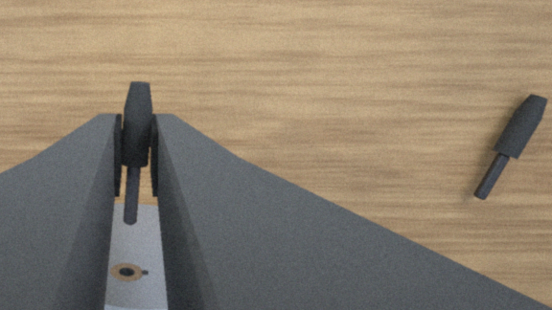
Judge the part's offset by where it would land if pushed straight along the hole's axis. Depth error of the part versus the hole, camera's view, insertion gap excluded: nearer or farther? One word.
farther
